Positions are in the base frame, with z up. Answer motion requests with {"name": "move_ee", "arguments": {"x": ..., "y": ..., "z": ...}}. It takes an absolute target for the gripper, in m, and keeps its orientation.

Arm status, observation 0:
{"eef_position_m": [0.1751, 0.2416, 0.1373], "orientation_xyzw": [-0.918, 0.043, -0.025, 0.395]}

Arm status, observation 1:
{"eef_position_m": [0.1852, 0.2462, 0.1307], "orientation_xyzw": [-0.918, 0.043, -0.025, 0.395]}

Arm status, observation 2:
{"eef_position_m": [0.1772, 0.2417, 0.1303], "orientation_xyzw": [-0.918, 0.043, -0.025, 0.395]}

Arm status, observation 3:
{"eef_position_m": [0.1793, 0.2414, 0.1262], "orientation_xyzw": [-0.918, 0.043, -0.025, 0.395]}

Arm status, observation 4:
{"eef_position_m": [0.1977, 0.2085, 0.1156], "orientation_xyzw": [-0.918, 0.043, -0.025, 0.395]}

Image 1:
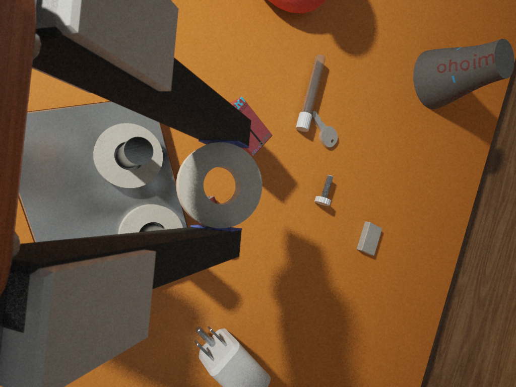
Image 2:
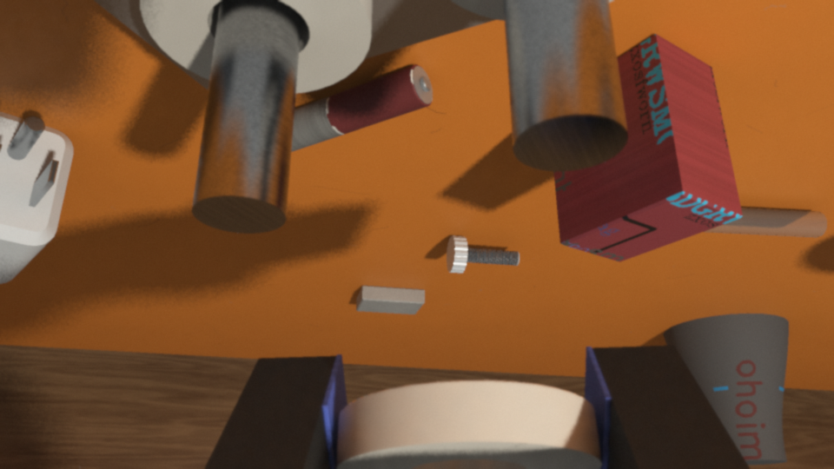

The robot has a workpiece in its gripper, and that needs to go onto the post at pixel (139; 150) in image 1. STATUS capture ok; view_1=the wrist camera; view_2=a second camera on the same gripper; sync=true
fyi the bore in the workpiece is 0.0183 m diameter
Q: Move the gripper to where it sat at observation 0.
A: {"name": "move_ee", "arguments": {"x": 0.1751, "y": 0.2416, "z": 0.1373}}
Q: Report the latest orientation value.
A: [-0.918, 0.043, -0.025, 0.395]
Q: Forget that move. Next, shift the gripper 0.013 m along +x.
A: {"name": "move_ee", "arguments": {"x": 0.2107, "y": 0.2085, "z": 0.1156}}
